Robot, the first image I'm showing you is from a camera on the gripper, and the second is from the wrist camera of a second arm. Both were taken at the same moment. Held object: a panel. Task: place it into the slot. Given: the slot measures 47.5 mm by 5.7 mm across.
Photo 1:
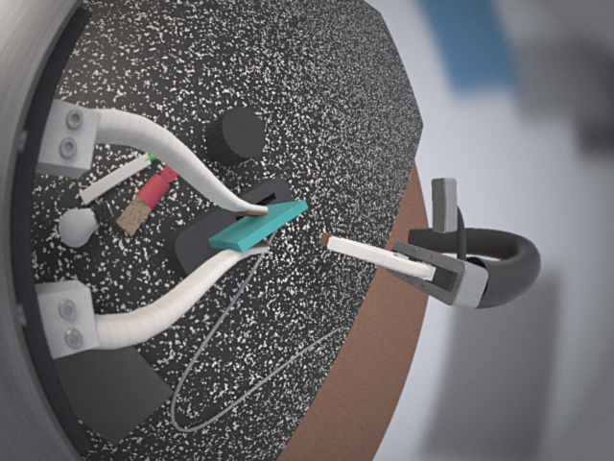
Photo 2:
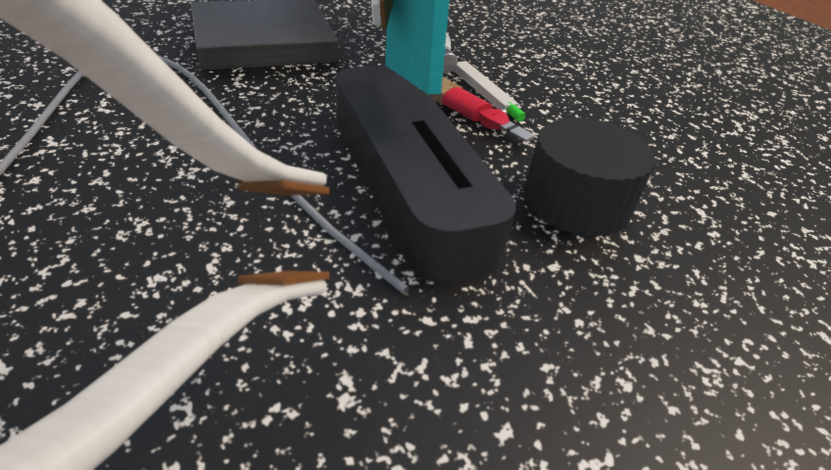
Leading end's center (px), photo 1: [238, 225]
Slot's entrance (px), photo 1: [257, 206]
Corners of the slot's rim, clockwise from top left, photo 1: [234, 216], [274, 192], [276, 198], [237, 223]
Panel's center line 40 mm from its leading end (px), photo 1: [268, 224]
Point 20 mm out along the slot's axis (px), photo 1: [274, 203]
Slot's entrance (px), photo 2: [439, 151]
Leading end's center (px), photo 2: [411, 78]
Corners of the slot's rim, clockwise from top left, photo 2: [410, 121], [423, 120], [473, 186], [458, 189]
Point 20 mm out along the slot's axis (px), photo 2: [446, 103]
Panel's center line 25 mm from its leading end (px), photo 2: [414, 12]
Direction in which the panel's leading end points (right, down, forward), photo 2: [-0.06, 0.87, 0.49]
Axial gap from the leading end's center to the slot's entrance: 13.9 mm
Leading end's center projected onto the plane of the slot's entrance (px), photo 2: [408, 109]
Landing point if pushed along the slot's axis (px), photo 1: [227, 226]

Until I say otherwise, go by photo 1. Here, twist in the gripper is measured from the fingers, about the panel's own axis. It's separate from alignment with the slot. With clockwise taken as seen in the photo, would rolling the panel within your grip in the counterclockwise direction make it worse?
Yes

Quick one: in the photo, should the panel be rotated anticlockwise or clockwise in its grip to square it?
It should be rotated clockwise in its grip.

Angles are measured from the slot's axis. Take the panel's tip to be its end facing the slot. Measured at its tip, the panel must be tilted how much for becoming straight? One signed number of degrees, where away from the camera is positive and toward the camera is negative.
-12°

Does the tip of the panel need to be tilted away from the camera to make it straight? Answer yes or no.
no

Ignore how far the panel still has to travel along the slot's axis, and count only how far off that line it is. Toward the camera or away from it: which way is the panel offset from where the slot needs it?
Toward

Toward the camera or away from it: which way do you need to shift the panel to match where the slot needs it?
Away
